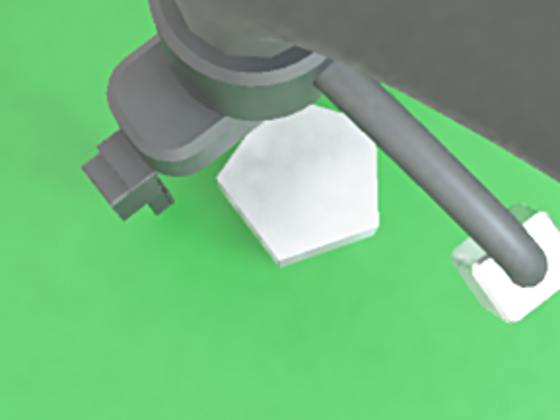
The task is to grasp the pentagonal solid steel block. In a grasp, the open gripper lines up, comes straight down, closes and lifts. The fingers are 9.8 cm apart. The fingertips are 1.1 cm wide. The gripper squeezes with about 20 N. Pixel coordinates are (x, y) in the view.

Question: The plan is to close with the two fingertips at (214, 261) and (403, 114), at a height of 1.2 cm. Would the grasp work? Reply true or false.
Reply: true
